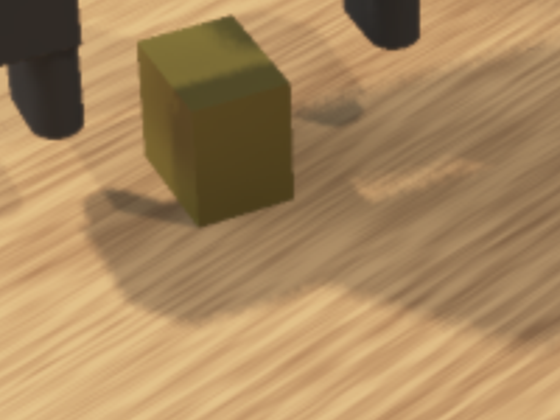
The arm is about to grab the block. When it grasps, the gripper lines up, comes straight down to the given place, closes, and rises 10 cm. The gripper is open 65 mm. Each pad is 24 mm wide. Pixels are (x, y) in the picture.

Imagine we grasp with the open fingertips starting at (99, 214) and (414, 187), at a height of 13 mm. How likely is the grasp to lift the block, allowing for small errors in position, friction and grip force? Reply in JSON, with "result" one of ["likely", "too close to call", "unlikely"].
{"result": "unlikely"}
